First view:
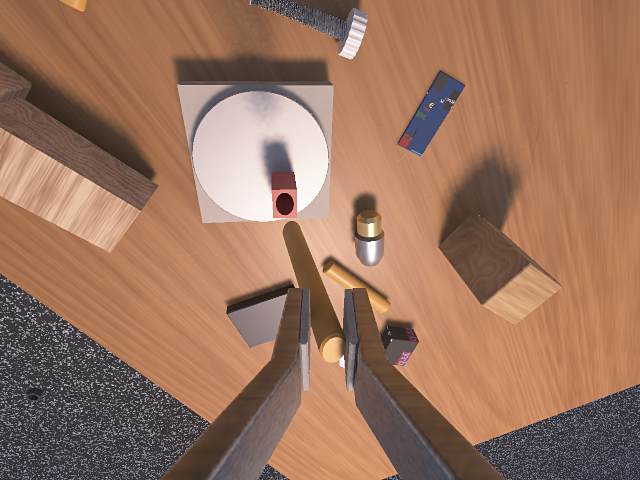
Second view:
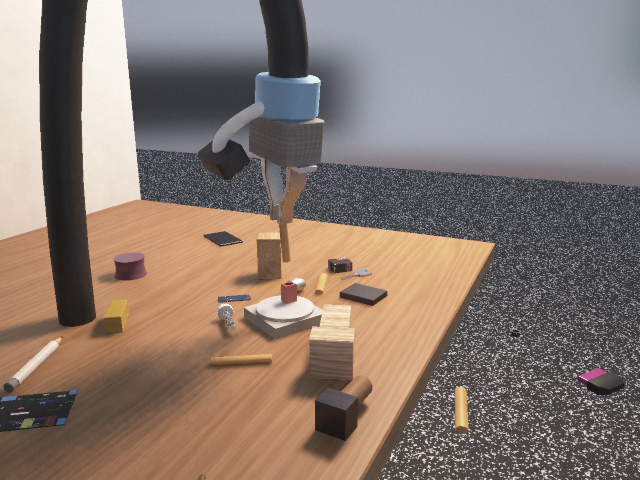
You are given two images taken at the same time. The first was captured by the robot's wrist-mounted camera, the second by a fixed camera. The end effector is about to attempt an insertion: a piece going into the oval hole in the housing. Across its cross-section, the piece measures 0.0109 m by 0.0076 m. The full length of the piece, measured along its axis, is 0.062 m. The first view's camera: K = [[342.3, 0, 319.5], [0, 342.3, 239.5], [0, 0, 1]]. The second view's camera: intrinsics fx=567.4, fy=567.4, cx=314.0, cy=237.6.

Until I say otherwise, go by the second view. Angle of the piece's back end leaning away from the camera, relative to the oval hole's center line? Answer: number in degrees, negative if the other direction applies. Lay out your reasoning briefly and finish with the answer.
If it were straight, the piece would be seen about 70° from end-on
It's seen about 77° from end-on
Its back end leans 77 - 70 = 7° further from the camera, so its leading end points nearer to the camera
Final answer: 7

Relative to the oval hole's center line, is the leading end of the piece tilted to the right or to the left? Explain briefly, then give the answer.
Leading end at x=286, y=261
30 mm back along its center line: x=284, y=237
If it were straight, that would be at x=286, y=237
The difference has a component of 1.9 px to the left
At about 0.85 px/mm, that's 1.9 / 0.85 = 2.2 mm
Its back end leans asin(2.2 / 30) = 4° that way, so its leading end points to the right
Final answer: Right

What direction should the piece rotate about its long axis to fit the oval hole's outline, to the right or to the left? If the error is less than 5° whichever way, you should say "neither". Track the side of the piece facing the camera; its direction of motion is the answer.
neither

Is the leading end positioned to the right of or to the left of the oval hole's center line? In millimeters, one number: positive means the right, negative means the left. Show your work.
Leading end at x=286, y=261, oval hole at x=288, y=283
Gap along the axis ≈ 27.8 mm
Pushed straight in, it lands at x=287, y=283
Its miss has a component of 1.6 px to the left
Scale that way ≈ 0.83 px/mm
Offset = 1.6 / 0.83 = 1.9 mm
Final answer: -1.9
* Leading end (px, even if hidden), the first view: x=291, y=231
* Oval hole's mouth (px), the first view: x=284, y=204
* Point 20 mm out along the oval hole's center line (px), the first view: x=286, y=224
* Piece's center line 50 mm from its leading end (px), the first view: x=322, y=317
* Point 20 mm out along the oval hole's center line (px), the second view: x=288, y=268
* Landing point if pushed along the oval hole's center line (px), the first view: x=288, y=202

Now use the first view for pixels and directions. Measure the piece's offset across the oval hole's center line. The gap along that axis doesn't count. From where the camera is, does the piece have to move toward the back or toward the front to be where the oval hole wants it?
back

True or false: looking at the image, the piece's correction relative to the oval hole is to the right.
False

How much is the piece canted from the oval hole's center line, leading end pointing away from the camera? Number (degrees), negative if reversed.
0
